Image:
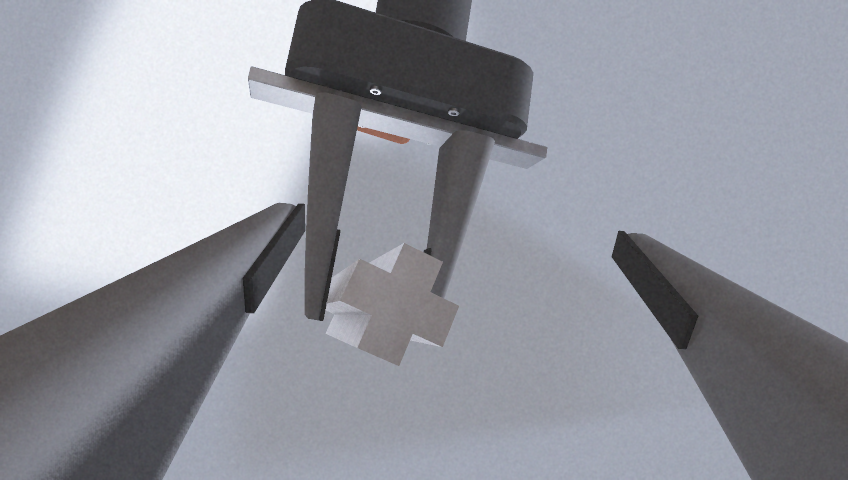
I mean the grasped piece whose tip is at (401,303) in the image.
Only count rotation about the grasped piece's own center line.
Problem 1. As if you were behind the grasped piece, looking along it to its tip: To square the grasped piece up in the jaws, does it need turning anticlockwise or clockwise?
Clockwise

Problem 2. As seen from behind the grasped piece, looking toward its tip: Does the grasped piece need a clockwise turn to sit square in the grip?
Yes
